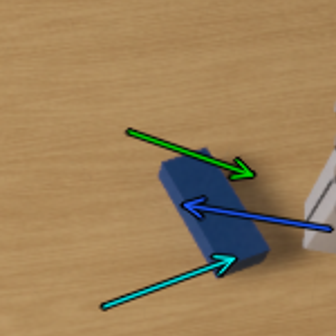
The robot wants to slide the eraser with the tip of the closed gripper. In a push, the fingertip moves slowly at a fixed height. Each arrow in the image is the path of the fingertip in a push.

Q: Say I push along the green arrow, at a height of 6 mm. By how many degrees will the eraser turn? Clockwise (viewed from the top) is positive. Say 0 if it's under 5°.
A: 47
